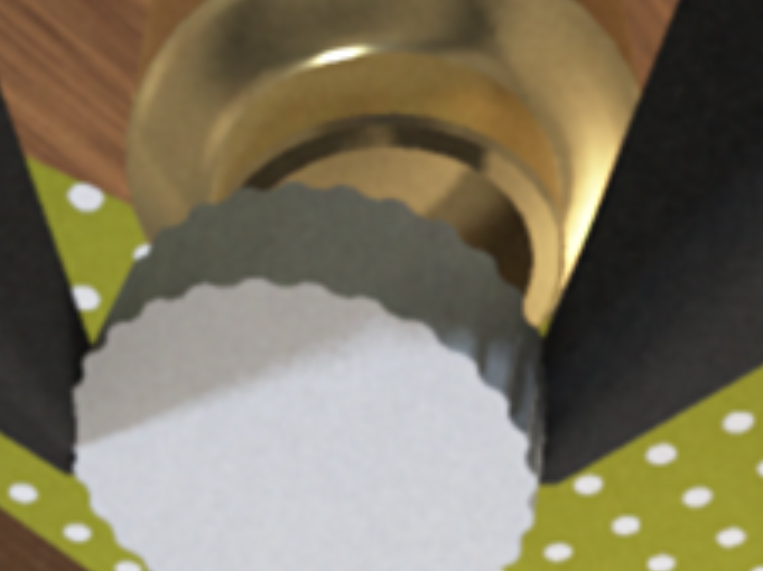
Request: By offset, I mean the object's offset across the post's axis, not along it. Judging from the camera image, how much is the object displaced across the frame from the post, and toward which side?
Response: 7.4 mm toward the left
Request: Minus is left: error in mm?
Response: -7.4 mm
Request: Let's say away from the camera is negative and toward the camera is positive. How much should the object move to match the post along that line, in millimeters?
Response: -3.4 mm
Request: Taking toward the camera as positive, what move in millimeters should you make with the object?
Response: -3.4 mm
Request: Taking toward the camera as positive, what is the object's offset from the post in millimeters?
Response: 3.4 mm
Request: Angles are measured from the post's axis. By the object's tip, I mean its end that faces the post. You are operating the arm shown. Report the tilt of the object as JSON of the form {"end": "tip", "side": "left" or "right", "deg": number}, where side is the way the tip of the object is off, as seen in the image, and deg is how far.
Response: {"end": "tip", "side": "right", "deg": 10}
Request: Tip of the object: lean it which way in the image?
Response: Left
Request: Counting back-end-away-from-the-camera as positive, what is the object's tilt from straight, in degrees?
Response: -6 degrees
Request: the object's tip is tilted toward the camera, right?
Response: no
